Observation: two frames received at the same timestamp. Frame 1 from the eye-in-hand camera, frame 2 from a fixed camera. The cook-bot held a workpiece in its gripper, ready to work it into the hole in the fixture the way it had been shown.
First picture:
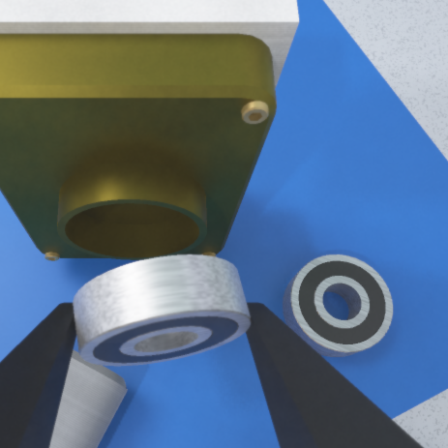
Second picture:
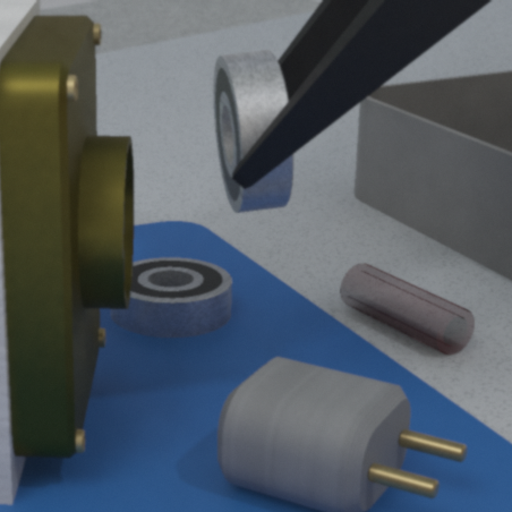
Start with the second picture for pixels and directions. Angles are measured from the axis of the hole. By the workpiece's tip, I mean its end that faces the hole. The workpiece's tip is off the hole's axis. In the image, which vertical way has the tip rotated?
Down
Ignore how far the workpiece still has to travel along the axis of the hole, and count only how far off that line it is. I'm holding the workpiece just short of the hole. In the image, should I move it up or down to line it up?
down
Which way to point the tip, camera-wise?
Away from the camera.
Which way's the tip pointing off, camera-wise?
Toward the camera.
